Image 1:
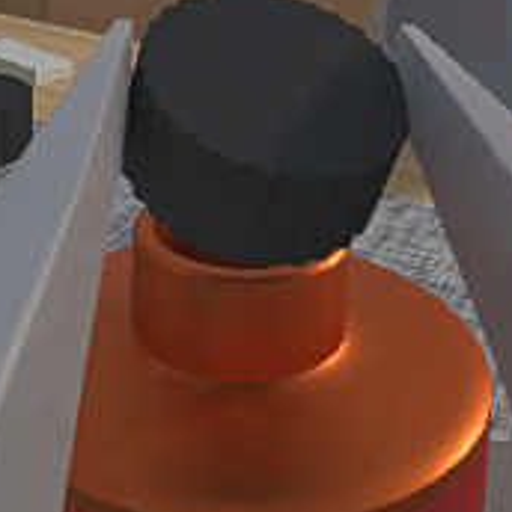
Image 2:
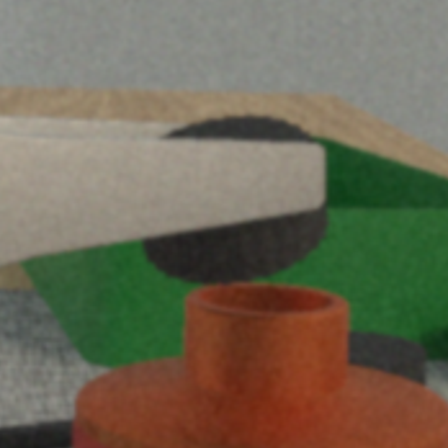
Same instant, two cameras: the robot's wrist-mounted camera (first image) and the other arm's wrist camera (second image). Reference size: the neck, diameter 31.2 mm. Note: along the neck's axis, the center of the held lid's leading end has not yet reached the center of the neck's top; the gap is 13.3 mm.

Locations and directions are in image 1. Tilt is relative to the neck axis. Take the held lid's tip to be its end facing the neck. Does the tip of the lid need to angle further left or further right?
Further right
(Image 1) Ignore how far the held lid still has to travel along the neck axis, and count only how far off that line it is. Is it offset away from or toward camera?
Toward
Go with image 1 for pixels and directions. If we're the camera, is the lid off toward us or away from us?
toward us
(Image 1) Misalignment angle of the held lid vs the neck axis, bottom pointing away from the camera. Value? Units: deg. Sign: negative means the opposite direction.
21
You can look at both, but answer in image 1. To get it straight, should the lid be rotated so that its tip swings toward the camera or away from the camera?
Toward the camera
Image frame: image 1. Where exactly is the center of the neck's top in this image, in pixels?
(241, 225)
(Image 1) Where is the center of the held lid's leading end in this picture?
(248, 160)
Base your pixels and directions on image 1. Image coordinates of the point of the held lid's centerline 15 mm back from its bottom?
(276, 77)
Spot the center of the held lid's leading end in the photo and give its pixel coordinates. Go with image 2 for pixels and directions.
(235, 231)
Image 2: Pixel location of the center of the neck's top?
(266, 298)
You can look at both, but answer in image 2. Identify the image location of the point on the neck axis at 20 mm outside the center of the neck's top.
(268, 193)
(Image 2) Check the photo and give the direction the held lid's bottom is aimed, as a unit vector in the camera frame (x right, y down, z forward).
[0.19, 0.92, 0.34]
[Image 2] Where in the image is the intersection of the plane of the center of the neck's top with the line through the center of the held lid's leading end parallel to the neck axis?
(233, 302)
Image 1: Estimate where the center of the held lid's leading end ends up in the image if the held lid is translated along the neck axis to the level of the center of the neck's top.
(245, 251)
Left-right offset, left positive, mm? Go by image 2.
6.2 mm
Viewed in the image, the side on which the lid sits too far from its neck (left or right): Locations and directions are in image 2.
Left
